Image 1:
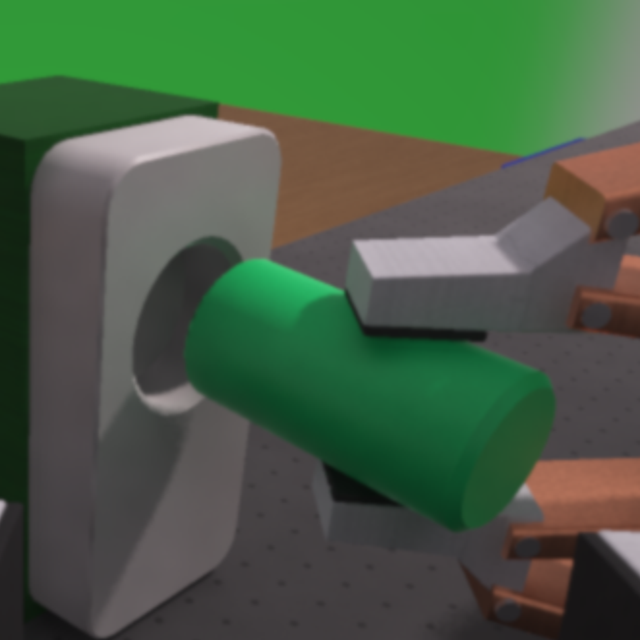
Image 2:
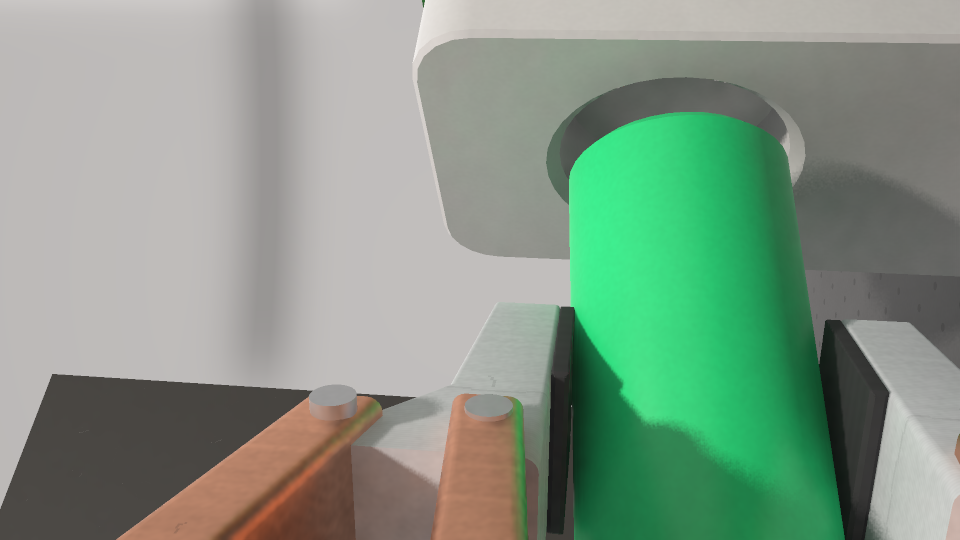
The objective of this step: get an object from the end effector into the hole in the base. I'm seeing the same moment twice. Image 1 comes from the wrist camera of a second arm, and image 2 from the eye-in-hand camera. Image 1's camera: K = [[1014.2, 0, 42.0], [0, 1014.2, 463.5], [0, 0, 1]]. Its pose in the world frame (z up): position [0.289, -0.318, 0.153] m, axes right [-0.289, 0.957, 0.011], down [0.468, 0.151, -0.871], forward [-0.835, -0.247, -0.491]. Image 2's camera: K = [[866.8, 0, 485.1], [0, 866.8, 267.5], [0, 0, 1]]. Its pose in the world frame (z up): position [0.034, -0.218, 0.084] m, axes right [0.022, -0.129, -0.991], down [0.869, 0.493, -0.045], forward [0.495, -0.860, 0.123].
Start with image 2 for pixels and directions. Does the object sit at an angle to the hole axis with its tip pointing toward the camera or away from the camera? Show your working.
If it were straight, the object would be seen about 52° from end-on
It's seen about 57° from end-on
Its back end leans 57 - 52 = 5° away from the camera, so its tip points toward the camera
Answer: toward
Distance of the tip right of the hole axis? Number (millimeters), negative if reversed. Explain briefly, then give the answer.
Tip at [675, 167], hole at [671, 166]
Gap along the axis ≈ 5.1 mm
Pushed straight in, it lands at [674, 140]
Its miss has a component of 3.4 px right
Scale that way ≈ 6.75 px/mm
Offset = 3.4 / 6.75 = 0.5 mm
Answer: 0.5
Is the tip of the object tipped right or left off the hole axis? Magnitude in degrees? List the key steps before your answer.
Tip at [675, 167]
50 mm back along its center line: [703, 518]
If it were straight, that would be at [679, 508]
The difference has a component of 23.9 px right
At about 8.71 px/mm, that's 23.9 / 8.71 = 2.7 mm
Its back end leans asin(2.7 / 50) = 3° that way, so its tip points left
Answer: left, 3°
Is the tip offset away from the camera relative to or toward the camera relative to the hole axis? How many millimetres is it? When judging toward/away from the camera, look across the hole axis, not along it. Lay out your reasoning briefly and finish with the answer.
Image 2: tip at [675, 167], hole at [671, 166]
Image 1: tip at [229, 326], hole at [192, 328]
Let g be the gap along the axis, d the offset away from image 2's camera, and s the offset to the right in image 2
s ≈ 0.5 mm
In image 2 it looks 0.2 mm out along the axis: 0.79 g + 0.62 d = 0.2
In image 1 it looks 7.2 mm out along the axis: 0.83 g - 0.47 d + 0.29 s = 7.2
Solving: g = 5.0 mm, d = -6.1 mm
Answer: toward, 6.1 mm
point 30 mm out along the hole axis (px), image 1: [315, 370]
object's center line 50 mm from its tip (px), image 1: [437, 425]
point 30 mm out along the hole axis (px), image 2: [673, 339]
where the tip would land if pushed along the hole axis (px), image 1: [210, 320]
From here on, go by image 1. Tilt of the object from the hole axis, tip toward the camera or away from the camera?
away
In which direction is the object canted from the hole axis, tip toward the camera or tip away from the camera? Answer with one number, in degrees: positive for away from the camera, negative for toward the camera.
3
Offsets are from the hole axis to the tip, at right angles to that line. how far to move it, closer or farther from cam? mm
closer, 5.5 mm
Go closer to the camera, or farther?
Closer.
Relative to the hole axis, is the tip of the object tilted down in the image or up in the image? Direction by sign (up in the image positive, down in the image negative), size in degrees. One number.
6
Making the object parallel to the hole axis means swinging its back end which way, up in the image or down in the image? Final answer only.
up
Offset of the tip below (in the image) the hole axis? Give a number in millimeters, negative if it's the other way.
-2.8
